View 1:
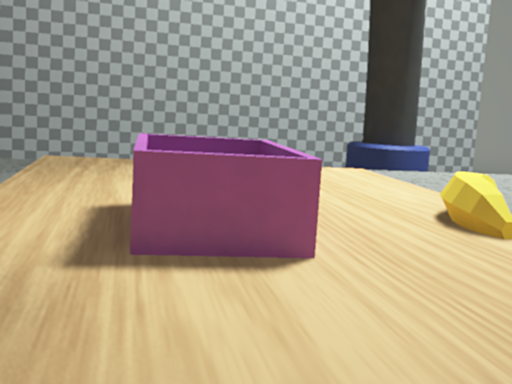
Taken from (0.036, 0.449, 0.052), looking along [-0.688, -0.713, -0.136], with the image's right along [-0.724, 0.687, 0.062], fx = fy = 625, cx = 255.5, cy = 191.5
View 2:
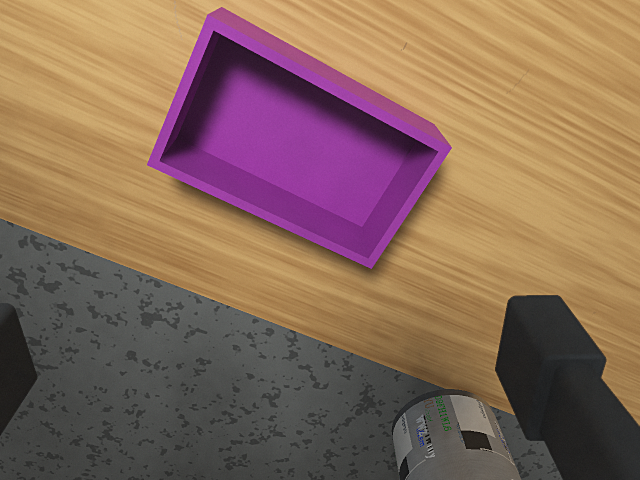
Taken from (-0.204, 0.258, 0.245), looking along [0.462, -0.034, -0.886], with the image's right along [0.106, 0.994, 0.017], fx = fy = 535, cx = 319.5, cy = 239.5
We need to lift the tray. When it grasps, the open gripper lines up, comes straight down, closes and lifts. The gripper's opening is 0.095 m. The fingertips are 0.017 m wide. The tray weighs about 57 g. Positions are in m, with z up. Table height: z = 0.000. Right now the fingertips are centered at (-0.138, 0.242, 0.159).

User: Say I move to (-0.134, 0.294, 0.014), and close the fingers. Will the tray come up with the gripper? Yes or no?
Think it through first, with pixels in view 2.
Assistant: Open fingertips: (301, 130) and (515, 128)
Their height above the table: 0.014 m
Way in: clear.
The fingers overlap it by 0.022 m from their tips.
Width at the pads: 0.028 m
Once gripped, the pads press on it about 20° from head-on.
Weight: about 57 g
Center of mass: (299, 140), 0.052 m horizontally from the middle of where it's gripped
The pads can hold that.
Answer: Yes

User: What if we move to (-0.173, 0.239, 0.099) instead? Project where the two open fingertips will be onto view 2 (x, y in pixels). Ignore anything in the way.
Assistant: (75, 99) and (426, 95)
